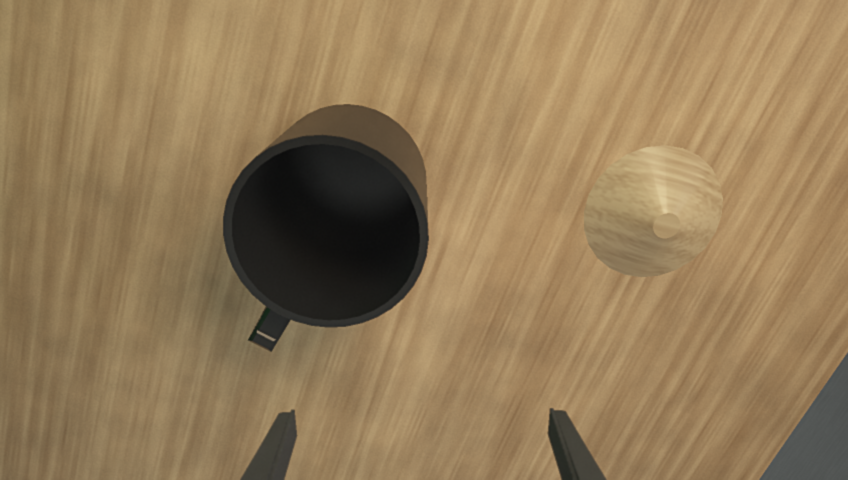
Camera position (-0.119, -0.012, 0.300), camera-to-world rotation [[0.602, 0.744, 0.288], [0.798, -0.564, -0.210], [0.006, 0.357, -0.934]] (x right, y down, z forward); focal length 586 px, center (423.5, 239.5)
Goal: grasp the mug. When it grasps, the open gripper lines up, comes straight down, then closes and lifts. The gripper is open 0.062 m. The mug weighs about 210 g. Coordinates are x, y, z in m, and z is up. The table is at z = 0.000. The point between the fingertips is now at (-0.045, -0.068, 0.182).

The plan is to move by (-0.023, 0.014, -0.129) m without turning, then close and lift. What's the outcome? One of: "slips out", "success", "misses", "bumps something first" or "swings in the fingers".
success

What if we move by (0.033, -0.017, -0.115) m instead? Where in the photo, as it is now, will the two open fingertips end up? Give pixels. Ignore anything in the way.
(367, 325) and (504, 324)

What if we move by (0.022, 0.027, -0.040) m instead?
(432, 341) and (631, 339)

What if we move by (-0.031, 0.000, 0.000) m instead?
(205, 333) and (474, 331)

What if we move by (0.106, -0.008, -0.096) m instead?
(479, 446) and (616, 445)

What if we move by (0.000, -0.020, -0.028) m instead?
(263, 394) and (471, 393)
